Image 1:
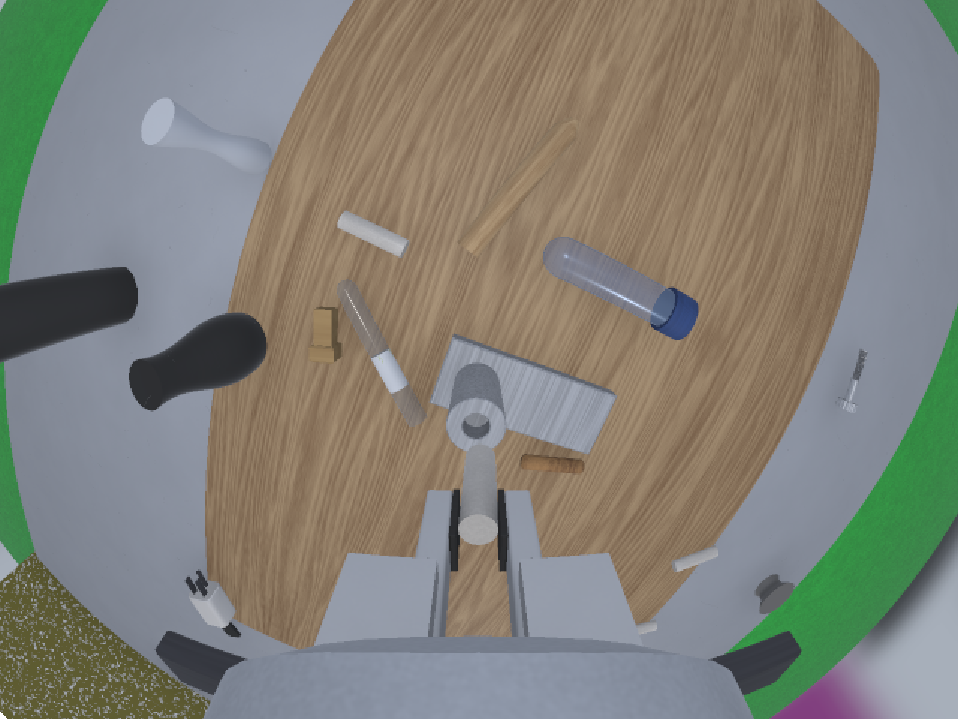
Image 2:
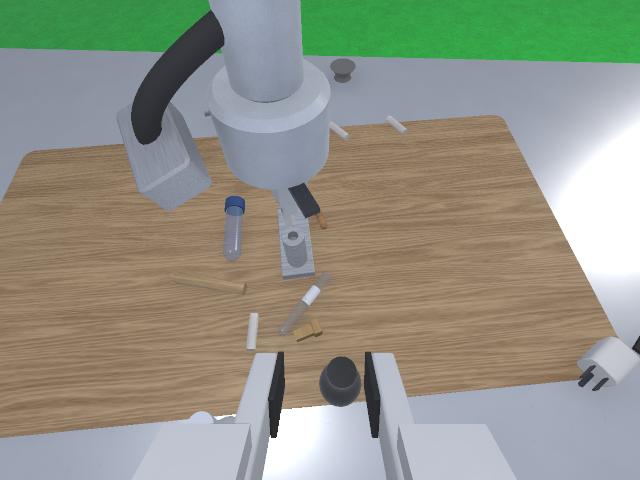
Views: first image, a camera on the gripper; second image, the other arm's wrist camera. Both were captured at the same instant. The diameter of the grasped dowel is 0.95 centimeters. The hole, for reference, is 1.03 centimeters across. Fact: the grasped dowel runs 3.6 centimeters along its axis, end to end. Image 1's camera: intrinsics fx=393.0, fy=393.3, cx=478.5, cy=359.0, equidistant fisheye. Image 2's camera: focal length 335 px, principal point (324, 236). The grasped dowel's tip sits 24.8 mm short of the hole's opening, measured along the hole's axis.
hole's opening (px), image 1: (476, 426)
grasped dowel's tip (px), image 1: (480, 457)
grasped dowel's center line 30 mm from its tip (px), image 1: (478, 515)
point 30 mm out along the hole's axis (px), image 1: (475, 467)
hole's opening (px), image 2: (292, 235)
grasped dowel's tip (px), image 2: (288, 221)
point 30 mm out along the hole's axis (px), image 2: (289, 218)
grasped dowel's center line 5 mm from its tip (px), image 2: (288, 218)
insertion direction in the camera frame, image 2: [0.02, 0.50, 0.86]
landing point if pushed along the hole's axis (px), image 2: (291, 234)
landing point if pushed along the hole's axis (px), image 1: (480, 425)
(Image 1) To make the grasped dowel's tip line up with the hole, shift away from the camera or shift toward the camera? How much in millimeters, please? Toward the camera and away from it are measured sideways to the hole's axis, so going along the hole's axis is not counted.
away, 1 mm
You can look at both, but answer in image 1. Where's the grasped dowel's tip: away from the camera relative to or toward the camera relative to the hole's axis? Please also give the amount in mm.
toward, 1 mm
